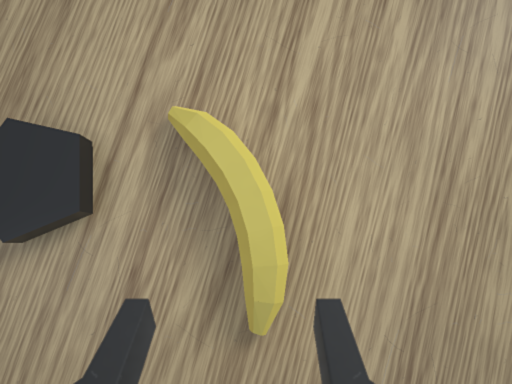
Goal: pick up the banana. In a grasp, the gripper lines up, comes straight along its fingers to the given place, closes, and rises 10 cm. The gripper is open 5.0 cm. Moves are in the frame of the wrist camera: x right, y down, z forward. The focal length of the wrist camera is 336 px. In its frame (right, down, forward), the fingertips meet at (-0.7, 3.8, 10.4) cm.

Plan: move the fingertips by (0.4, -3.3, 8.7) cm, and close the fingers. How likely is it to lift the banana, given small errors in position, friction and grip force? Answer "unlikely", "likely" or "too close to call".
too close to call

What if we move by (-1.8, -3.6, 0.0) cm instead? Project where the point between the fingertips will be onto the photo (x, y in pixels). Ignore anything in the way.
(175, 196)

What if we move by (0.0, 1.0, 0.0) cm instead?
(233, 345)

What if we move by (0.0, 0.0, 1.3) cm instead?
(236, 300)
